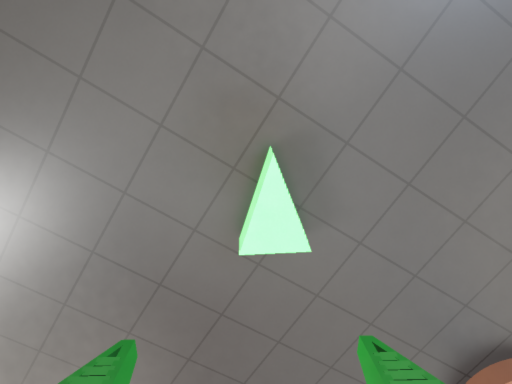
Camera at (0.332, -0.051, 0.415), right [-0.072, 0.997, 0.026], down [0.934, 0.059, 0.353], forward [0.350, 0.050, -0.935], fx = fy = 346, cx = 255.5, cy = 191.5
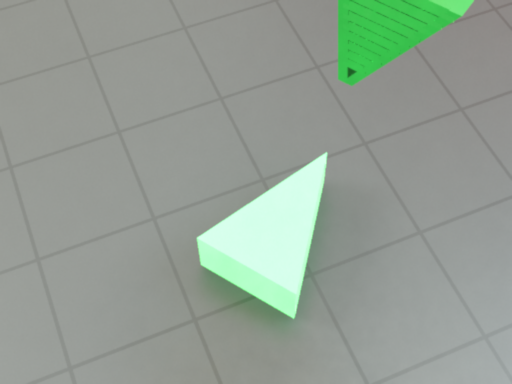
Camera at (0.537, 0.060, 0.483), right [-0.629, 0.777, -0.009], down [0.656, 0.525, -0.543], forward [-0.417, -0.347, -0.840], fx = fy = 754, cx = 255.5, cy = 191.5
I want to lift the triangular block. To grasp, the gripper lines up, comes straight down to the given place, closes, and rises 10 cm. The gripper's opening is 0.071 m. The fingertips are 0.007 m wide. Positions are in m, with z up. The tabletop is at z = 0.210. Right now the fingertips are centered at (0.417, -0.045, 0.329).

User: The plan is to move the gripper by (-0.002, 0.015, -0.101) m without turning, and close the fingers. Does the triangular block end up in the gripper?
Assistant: Yes.

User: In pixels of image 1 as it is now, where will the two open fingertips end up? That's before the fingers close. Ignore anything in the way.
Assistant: (212, 213) and (331, 212)
